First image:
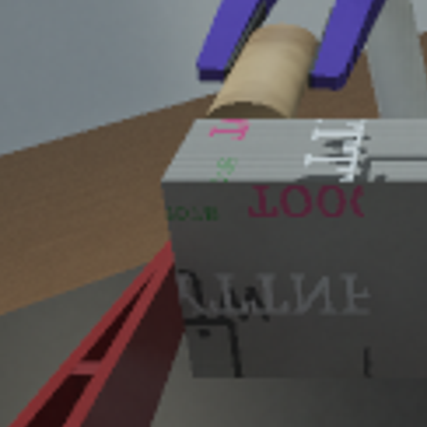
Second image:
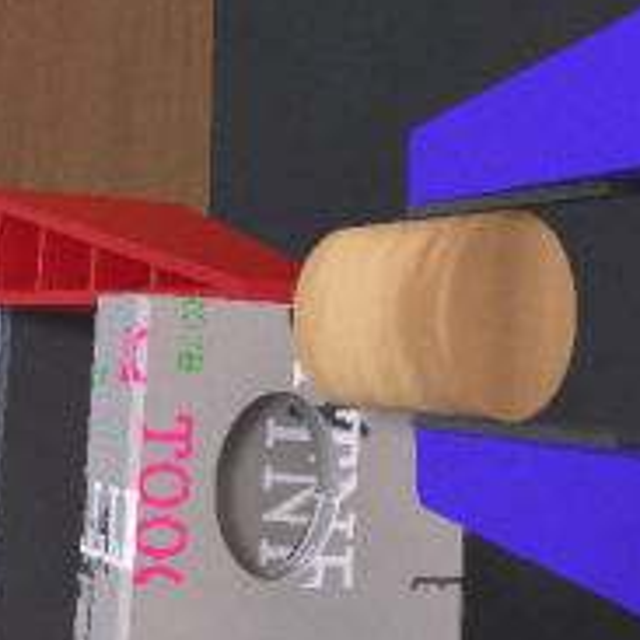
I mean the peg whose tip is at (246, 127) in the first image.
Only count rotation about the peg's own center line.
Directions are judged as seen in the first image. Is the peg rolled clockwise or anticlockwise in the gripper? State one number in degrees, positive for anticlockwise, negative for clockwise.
4
